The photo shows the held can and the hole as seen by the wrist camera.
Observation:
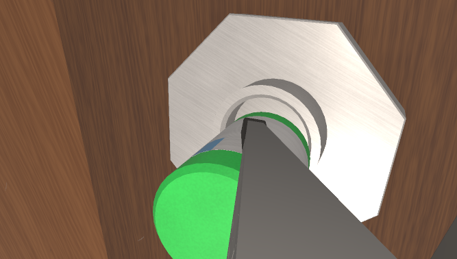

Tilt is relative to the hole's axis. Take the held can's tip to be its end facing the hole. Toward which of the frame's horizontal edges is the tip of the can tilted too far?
Toward the bottom edge
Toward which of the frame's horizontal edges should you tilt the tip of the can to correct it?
Toward the top edge
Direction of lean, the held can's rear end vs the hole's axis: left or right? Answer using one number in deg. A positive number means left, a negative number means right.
-6
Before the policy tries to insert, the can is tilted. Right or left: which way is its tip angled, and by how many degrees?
Left, 6 degrees
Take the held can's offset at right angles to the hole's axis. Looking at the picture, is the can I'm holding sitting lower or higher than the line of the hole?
lower
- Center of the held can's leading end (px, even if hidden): (264, 155)
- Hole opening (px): (263, 142)
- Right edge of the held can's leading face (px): (306, 160)
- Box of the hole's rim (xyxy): [223, 98, 306, 182]
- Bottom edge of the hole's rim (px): (262, 181)
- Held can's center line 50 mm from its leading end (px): (231, 206)
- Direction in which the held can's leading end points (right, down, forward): [0.29, -0.34, 0.90]
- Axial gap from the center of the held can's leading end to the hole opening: 9 mm
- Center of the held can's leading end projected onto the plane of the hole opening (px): (270, 148)
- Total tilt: 6 deg
